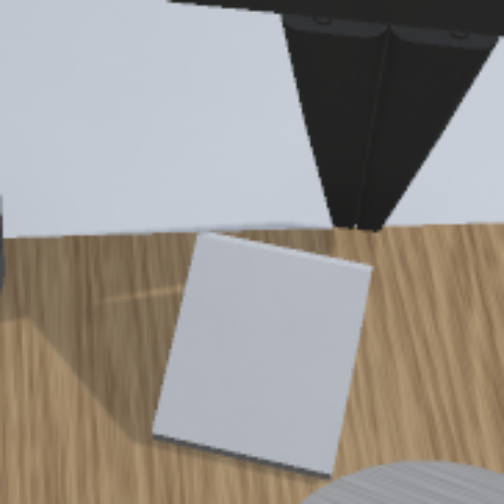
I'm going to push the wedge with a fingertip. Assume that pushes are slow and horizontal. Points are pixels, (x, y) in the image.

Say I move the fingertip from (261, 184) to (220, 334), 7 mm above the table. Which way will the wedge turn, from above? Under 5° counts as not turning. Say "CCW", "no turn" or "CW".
CCW
